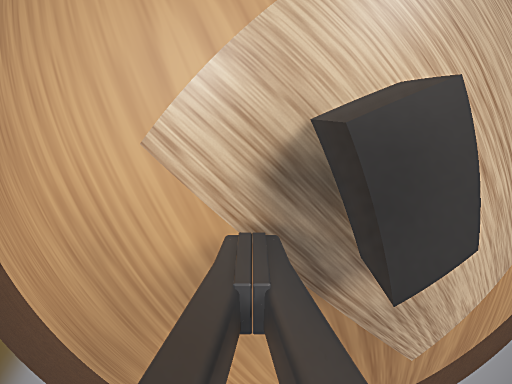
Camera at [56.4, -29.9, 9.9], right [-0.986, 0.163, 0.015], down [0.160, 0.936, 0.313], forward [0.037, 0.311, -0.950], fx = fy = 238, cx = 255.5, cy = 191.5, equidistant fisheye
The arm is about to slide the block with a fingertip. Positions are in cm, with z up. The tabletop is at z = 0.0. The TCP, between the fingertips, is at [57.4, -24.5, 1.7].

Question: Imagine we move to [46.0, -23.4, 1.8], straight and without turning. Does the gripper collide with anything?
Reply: Yes

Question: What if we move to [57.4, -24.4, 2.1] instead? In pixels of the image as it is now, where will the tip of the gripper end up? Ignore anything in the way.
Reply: [252, 265]

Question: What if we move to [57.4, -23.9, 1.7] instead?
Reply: [254, 267]
